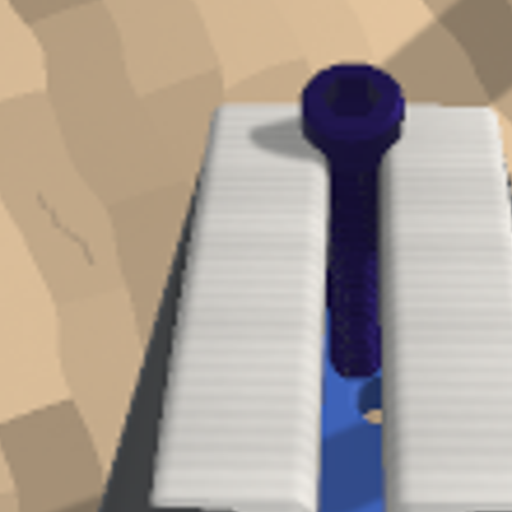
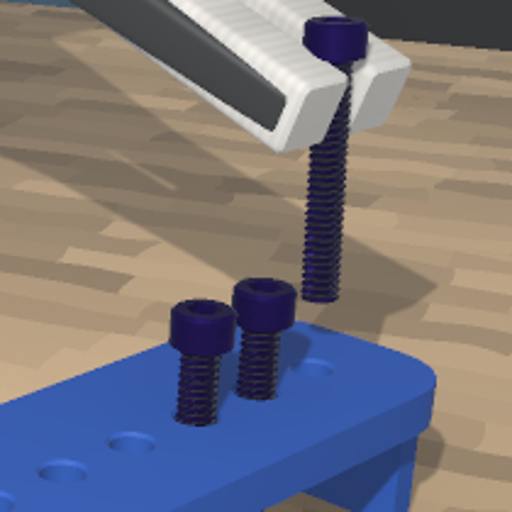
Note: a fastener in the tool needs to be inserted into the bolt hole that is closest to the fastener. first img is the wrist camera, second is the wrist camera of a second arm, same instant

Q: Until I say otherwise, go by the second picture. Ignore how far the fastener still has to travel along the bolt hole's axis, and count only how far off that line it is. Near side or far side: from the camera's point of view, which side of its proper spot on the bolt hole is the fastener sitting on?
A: Far side
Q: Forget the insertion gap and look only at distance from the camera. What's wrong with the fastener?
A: Too far from the camera.
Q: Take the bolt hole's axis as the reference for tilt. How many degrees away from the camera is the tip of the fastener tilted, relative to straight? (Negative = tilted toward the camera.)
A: -3°
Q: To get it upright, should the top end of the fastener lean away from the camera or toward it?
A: toward
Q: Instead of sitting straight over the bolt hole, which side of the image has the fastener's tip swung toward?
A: Right
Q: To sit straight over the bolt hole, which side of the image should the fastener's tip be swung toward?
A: Left
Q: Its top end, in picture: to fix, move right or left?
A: right
